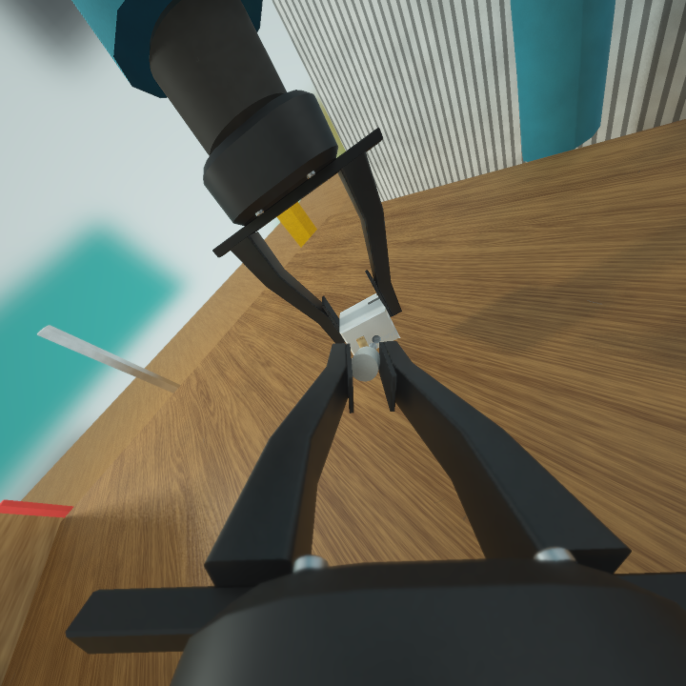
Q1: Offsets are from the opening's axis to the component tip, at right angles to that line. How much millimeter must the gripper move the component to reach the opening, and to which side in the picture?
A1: 4.0 mm to the right
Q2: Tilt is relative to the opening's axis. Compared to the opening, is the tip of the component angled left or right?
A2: Right.
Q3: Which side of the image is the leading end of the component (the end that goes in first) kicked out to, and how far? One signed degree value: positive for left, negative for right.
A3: -11°
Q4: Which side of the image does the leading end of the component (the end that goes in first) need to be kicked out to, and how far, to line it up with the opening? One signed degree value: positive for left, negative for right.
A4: 11°
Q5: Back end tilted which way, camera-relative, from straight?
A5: Toward the camera.
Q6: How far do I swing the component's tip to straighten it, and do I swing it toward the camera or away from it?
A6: 13°, toward the camera
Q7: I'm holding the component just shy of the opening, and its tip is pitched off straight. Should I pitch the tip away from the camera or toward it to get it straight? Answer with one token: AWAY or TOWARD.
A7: TOWARD
